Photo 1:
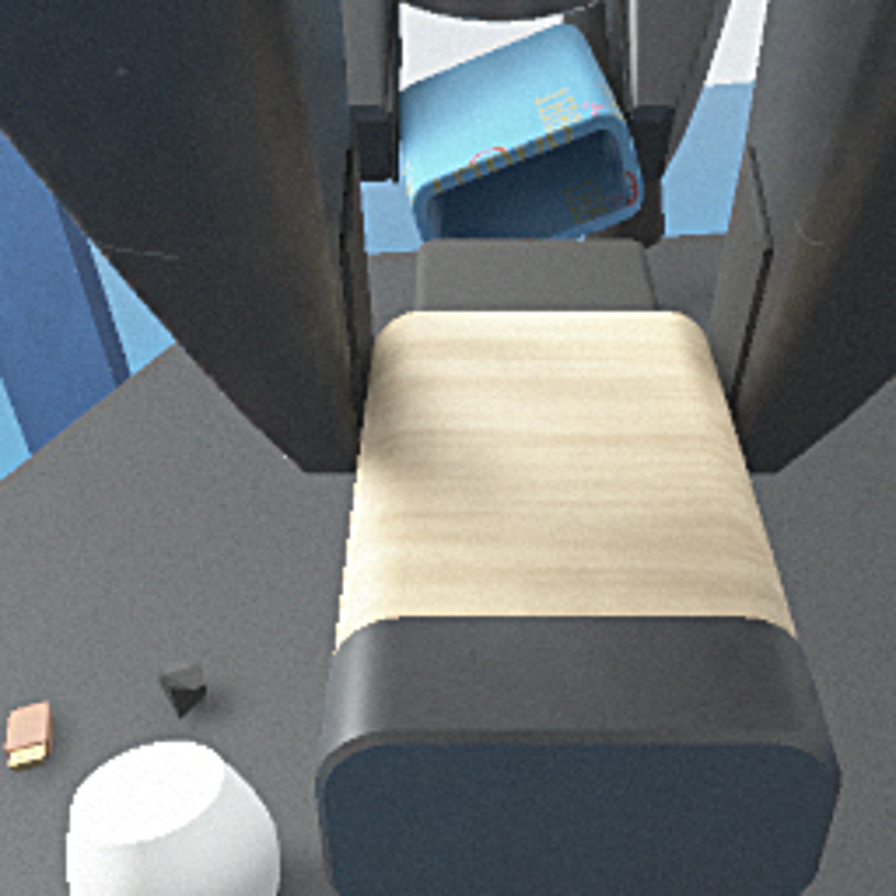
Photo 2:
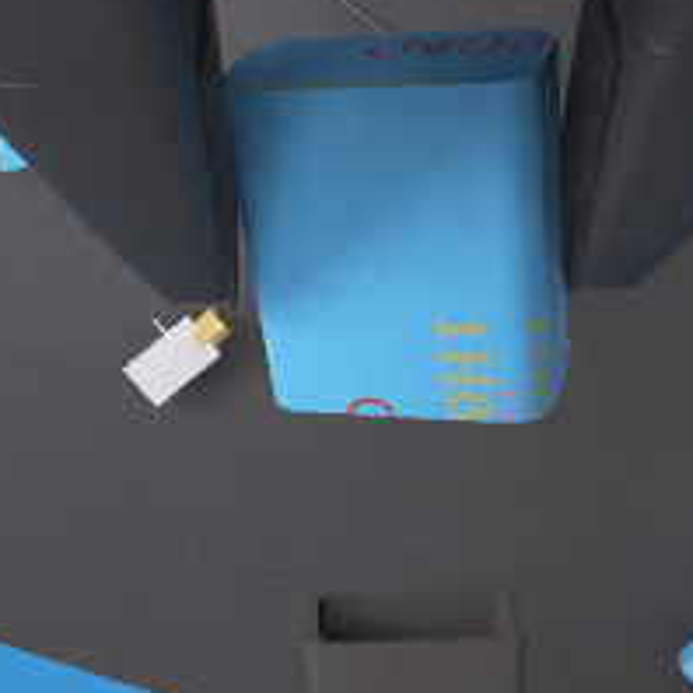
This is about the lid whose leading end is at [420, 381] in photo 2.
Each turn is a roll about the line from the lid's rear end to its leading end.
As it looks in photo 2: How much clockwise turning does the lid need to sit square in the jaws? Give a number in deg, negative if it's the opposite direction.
-19.5
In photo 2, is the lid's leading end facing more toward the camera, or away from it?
away
